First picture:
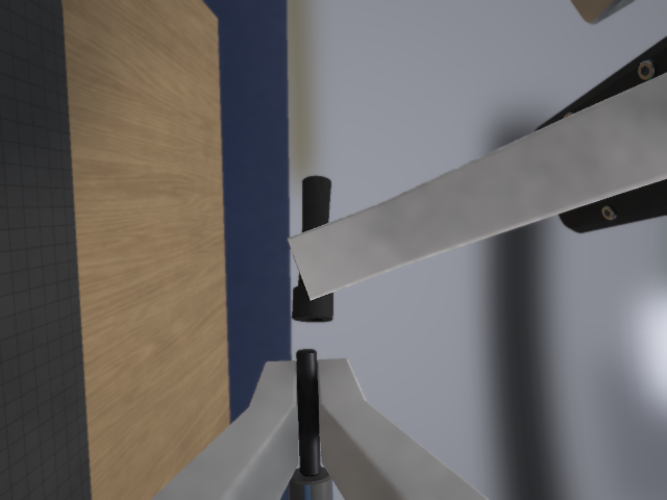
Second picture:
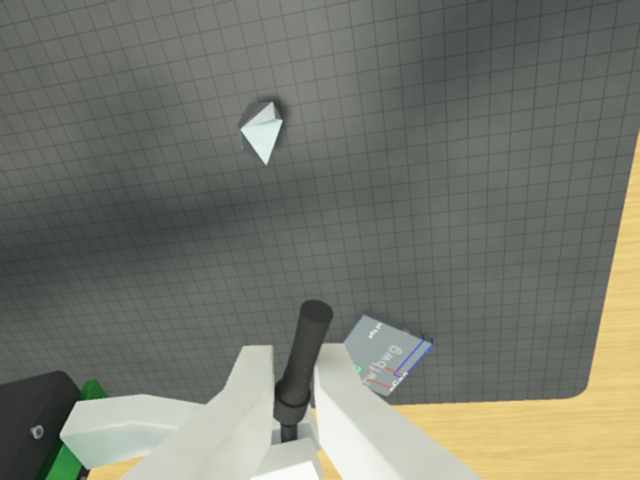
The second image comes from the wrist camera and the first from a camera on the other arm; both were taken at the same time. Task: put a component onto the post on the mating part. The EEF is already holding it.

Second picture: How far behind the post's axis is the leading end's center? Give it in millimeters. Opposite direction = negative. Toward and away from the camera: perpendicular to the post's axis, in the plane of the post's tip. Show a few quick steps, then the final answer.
The second picture: leading end at (287, 409), post at (288, 421)
The first picture: leading end at (312, 319), post at (306, 349)
Let g be the gap along the axis, d the offset away from the second picture's camera, and s the offset to the right in the second picture
s ≈ -0.3 mm
In the second picture it looks 3.5 mm out along the axis: 0.63 g + 0.78 d = 3.5
In the first picture it looks 7.8 mm out along the axis: 0.99 g + 0.12 s = 7.8
Solving: g = 7.9 mm, d = -1.9 mm
So: -1.9

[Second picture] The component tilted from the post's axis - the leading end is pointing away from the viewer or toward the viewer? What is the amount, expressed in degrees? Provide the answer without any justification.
Away, 4 degrees
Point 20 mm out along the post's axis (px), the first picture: (303, 274)
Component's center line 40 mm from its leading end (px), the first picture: (316, 182)
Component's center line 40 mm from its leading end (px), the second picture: (317, 311)
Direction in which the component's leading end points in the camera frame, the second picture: [-0.21, 0.82, 0.53]
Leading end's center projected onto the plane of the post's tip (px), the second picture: (288, 427)
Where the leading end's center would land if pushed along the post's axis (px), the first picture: (313, 349)

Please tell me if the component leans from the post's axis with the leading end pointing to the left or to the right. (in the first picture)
Left

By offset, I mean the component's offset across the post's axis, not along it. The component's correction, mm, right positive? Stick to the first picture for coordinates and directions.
-1.9 mm

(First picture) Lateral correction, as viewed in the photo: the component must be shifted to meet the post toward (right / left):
Left
